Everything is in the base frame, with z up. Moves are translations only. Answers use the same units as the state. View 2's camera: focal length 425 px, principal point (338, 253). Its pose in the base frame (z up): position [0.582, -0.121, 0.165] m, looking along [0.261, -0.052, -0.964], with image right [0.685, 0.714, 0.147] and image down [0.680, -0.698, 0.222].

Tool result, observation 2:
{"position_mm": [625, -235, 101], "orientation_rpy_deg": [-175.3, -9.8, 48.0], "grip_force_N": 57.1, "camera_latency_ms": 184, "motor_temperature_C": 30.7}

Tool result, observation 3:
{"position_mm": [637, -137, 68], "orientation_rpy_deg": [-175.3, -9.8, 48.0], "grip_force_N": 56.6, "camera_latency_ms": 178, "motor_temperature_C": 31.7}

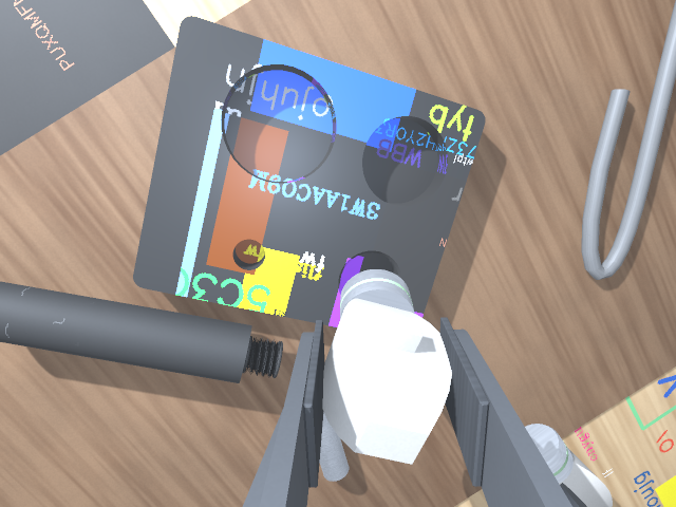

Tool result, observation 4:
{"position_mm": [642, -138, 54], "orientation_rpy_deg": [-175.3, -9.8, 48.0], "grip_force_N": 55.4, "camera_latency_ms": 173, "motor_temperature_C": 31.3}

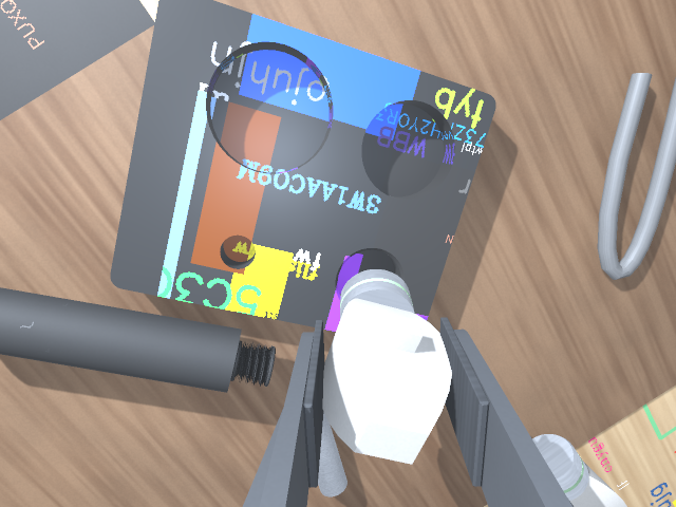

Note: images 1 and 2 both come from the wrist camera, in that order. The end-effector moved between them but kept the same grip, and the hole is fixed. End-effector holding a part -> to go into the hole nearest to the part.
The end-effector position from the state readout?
[642, -138, 54]

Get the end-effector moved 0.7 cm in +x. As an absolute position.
[649, -138, 54]

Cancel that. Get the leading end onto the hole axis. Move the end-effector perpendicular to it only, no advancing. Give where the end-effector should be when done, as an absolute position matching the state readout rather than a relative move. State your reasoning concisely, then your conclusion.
Now at [642, -138, 54]
Move by [0, 2, 0]
x: 642 + 0 = 642
y: -138 + 2 = -136
z: 54 + 0 = 54
Answer: [642, -136, 54]

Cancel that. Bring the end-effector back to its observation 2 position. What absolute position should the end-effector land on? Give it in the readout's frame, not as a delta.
[625, -235, 101]
